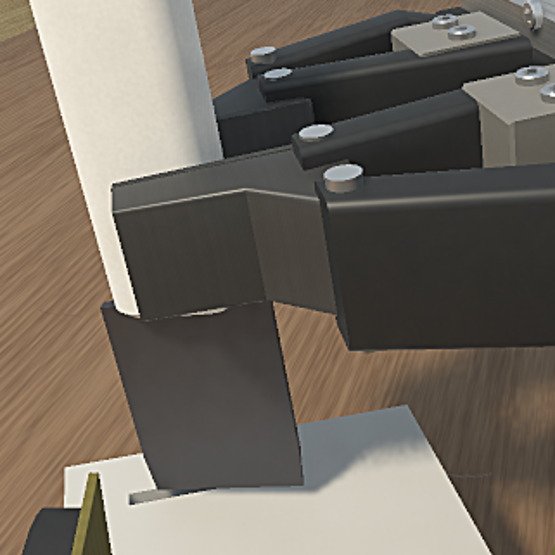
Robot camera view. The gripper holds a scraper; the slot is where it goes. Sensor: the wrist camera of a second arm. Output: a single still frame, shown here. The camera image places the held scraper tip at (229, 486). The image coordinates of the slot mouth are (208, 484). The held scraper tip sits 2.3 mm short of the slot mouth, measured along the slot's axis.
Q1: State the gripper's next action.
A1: Swing the scraper's top 6° to the right, pivoting on its tip. Roll it 19° anticlockwise, as seen from its top. Shift the scraper 4 mm to the left and 4 mm away from the viewer. Then push it straight in.
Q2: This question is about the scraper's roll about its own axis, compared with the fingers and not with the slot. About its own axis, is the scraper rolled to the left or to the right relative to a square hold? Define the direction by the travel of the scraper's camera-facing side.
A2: left
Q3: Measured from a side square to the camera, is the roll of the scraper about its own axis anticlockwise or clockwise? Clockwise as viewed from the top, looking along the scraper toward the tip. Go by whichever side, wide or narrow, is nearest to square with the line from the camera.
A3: clockwise
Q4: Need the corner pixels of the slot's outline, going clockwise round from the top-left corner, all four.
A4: (128, 494), (284, 464), (287, 475), (129, 505)
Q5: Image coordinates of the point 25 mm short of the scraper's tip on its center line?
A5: (201, 371)
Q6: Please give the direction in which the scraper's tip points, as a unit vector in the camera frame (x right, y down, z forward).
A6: [0.16, 0.89, 0.43]
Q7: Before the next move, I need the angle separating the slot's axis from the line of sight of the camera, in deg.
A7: 49°
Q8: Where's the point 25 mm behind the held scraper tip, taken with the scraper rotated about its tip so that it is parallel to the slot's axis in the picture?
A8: (216, 368)
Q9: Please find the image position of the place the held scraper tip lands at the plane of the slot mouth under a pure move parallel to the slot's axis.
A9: (230, 496)
